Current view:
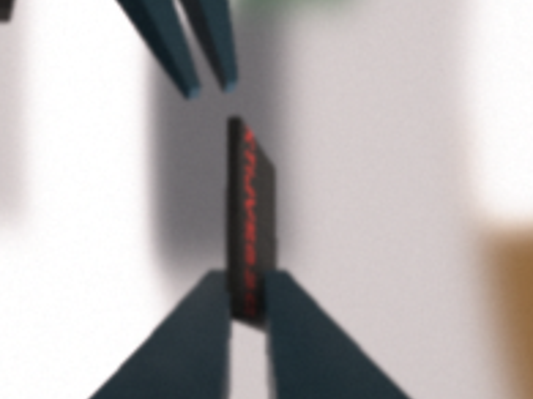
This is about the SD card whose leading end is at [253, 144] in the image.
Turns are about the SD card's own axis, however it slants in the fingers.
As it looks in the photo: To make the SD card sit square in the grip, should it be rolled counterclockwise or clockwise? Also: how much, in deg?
clockwise, 16°
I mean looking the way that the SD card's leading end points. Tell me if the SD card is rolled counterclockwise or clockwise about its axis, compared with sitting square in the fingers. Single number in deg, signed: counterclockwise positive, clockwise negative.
16
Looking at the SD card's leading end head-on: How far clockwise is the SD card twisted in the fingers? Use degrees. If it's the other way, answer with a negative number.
16
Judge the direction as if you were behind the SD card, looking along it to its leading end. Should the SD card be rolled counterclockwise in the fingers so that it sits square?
no
